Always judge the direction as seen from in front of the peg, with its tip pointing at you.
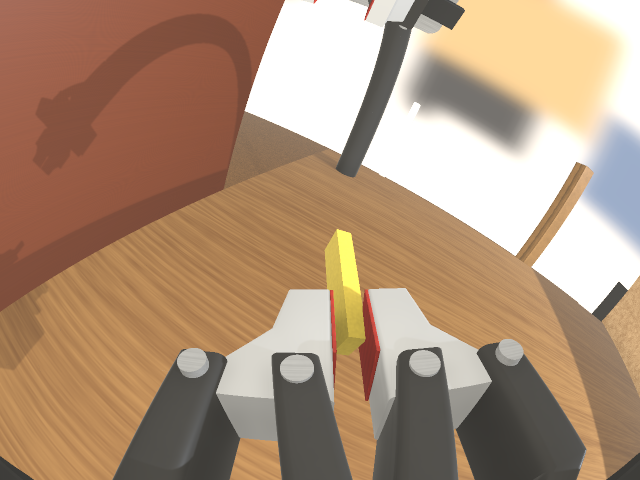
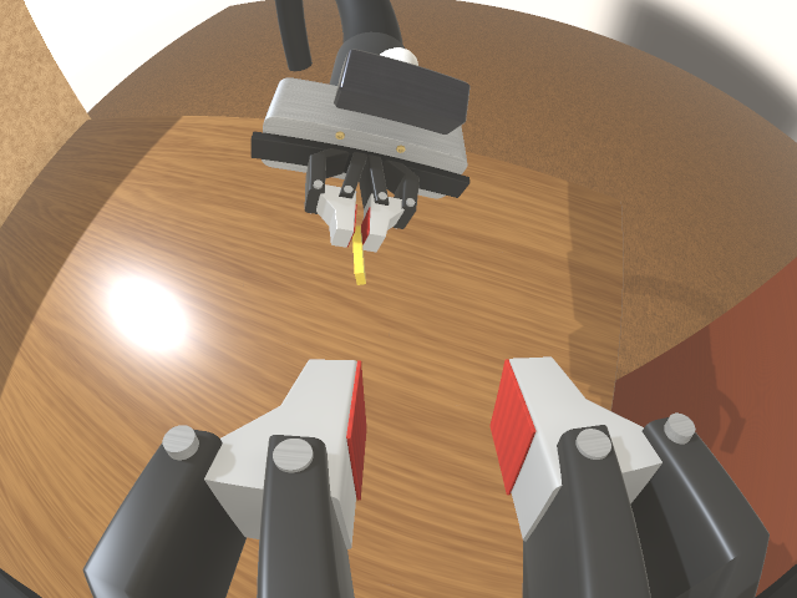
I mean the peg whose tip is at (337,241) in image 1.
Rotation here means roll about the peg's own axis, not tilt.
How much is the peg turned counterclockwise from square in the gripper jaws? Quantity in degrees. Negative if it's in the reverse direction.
21.8
